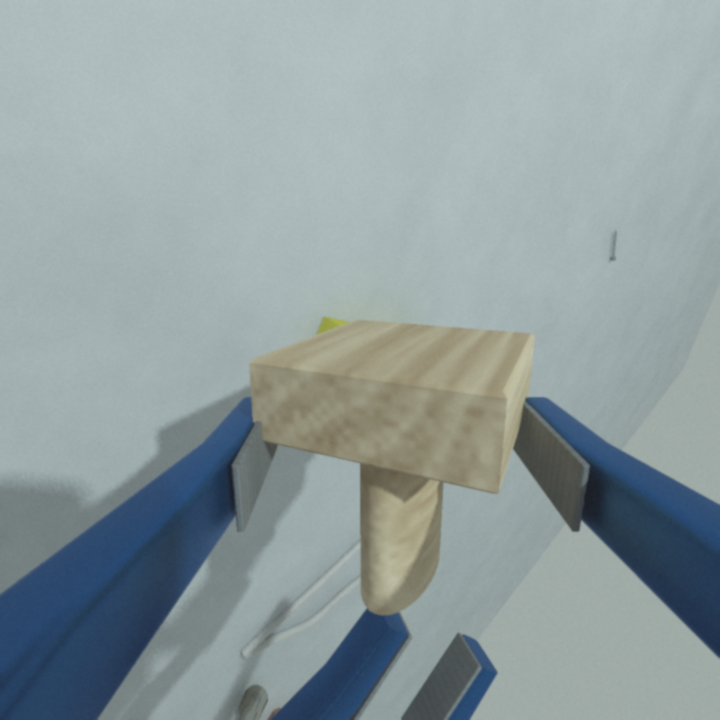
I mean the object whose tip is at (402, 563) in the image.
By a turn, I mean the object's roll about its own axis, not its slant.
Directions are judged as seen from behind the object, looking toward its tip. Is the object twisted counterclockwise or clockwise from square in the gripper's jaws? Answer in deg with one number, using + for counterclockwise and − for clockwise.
-25
